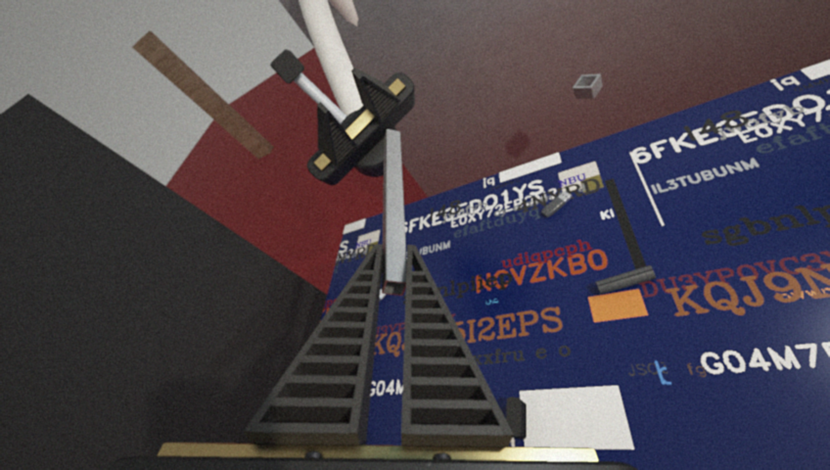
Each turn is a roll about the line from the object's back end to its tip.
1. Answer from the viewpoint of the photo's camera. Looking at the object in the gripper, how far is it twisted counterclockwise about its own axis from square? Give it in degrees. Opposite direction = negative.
-13
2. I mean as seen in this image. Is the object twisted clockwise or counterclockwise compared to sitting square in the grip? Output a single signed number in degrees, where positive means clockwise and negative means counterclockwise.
13
